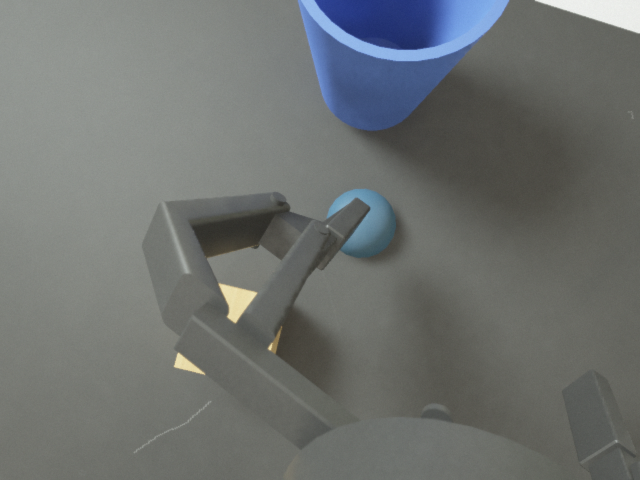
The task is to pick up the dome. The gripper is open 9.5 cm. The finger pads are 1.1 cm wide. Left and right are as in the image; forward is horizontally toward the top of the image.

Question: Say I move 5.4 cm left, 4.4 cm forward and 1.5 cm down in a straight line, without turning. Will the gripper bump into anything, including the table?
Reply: No
